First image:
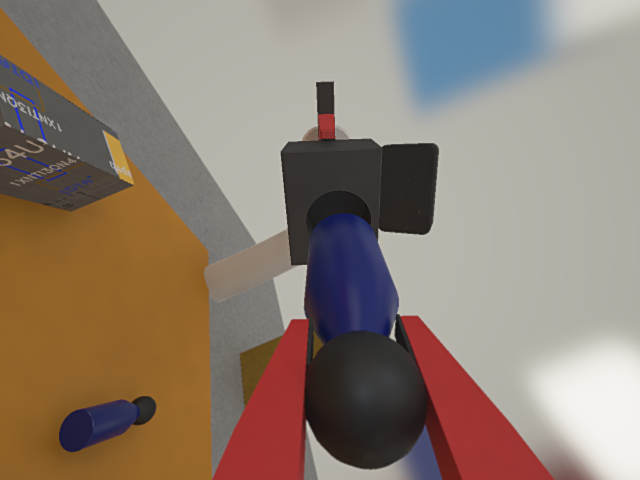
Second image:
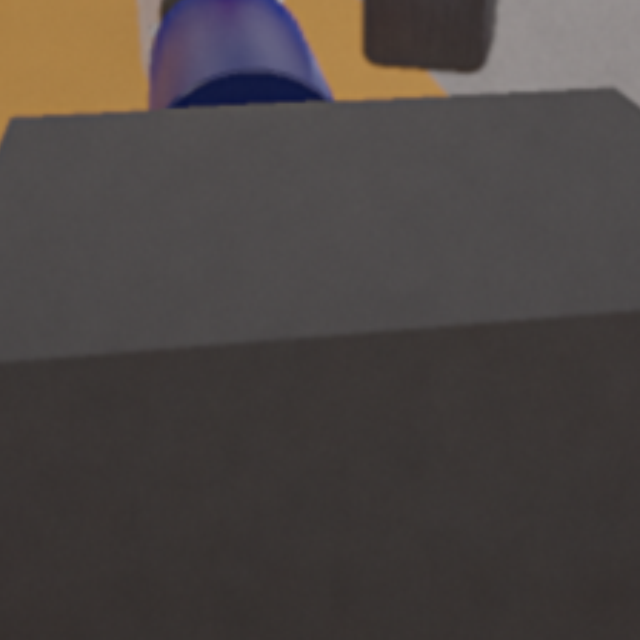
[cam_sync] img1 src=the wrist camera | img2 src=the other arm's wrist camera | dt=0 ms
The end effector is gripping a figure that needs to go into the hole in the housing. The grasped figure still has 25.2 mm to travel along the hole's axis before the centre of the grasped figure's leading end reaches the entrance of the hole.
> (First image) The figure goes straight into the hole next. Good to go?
Yes. It's lined up and straight, so guide it straight in.

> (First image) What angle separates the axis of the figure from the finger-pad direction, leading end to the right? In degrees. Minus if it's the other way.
0
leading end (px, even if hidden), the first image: (342, 244)
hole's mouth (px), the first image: (338, 222)
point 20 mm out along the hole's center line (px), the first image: (340, 239)
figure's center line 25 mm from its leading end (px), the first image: (347, 276)
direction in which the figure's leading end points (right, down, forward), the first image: [0.00, -0.43, 0.90]
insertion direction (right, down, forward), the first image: [0.00, -0.43, 0.90]
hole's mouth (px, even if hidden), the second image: (270, 277)
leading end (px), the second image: (250, 167)
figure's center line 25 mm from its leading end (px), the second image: (236, 97)
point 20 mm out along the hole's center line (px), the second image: (253, 188)
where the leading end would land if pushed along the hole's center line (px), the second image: (272, 274)
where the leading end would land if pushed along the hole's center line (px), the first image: (339, 221)
